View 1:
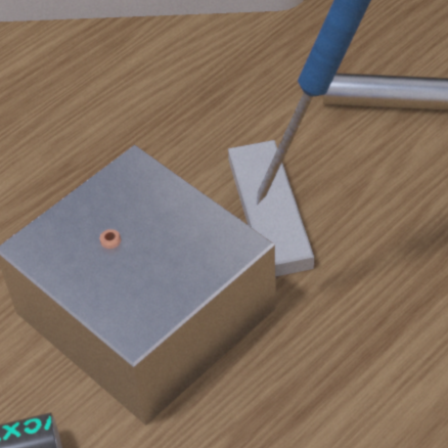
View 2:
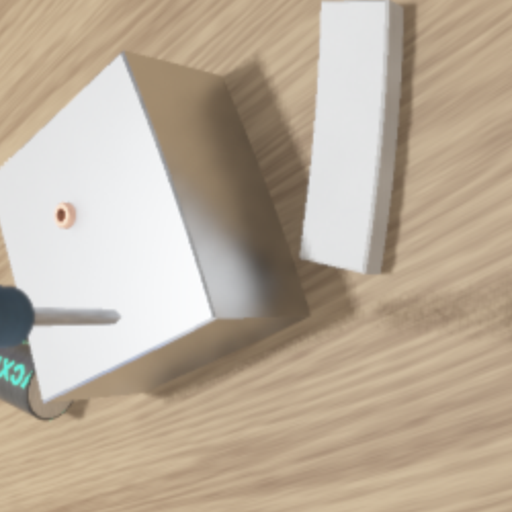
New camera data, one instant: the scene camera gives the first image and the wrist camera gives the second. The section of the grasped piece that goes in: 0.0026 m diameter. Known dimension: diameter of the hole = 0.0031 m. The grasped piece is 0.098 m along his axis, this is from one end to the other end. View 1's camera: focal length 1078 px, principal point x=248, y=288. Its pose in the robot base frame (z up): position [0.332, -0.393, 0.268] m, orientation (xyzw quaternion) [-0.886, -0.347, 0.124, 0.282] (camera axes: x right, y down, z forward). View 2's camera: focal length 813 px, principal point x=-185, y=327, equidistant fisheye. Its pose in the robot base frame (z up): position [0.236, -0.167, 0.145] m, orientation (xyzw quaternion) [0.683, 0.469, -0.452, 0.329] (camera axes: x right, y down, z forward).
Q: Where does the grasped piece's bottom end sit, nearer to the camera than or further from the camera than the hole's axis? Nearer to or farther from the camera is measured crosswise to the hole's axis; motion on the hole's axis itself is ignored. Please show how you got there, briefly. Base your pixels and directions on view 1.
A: View 1: tip at x=256, y=204, hole at x=109, y=236
View 2: tip at x=121, y=317, hole at x=61, y=215
Let g be the gap along the axis, d the offset away from view 1's camera, and s the offset to the right in view 1
s ≈ 40.6 mm
In view 1 it looks 0.7 mm out along the axis: 0.64 g + 0.77 d - 0.08 s = 0.7
In view 2 it looks -11.2 mm out along the axis: 0.77 g - 0.12 d - 0.62 s = -11.2
Solving: g = 16.8 mm, d = -8.8 mm
Final answer: Nearer

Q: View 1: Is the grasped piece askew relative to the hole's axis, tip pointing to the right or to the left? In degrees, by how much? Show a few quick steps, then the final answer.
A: Tip at x=256, y=204
50 mm back along its center line: x=331, y=45
If it were straight, that would be at x=252, y=61
The difference has a component of 84.2 px to the right
At about 4.31 px/mm, that's 84.2 / 4.31 = 19.5 mm
Its rear end leans asin(19.5 / 50) = 23° that way, so its tip points to the left
Final answer: Left, 23°

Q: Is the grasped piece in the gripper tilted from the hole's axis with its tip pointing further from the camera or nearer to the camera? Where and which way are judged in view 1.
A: Nearer
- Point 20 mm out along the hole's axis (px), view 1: x=100, y=189
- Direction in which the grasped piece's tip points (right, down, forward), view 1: [-0.35, 0.70, 0.63]
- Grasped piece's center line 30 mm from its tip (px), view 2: x=38, y=316
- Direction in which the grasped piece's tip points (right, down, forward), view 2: [0.69, -0.01, 0.73]
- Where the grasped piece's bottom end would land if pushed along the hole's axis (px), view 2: x=187, y=315
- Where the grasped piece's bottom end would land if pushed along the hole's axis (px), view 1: x=257, y=244
